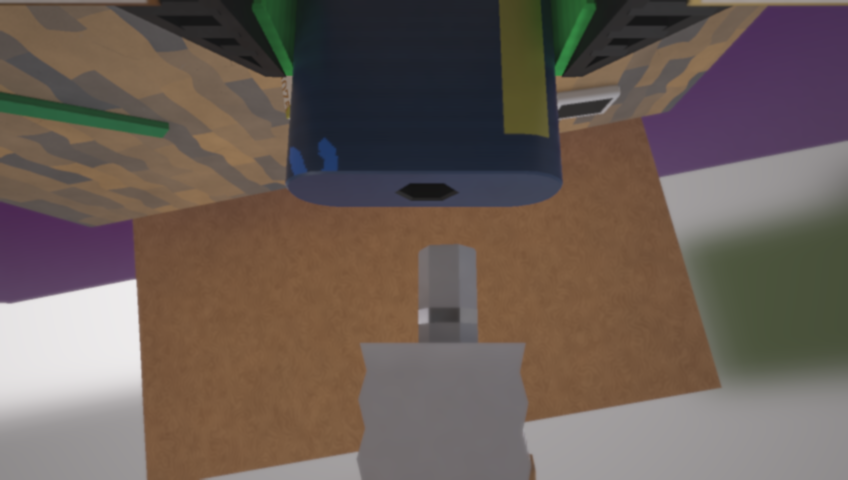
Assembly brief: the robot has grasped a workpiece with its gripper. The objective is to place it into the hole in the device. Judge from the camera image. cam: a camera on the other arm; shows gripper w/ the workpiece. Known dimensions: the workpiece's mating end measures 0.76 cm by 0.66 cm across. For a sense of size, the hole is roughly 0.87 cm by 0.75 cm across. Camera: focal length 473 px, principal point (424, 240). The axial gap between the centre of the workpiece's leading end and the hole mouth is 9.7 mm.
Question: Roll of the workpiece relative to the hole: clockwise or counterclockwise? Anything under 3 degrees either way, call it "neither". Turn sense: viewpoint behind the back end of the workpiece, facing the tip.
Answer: Counterclockwise
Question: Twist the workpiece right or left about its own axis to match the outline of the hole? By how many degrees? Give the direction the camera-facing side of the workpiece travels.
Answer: Right, 10 degrees
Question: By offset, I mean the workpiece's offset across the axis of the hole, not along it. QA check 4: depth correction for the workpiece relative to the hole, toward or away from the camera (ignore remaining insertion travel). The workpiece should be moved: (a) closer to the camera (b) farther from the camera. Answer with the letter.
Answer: b
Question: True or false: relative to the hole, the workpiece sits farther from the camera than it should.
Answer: False
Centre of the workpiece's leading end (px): (446, 249)
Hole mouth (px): (426, 192)
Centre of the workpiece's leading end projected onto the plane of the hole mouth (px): (446, 179)
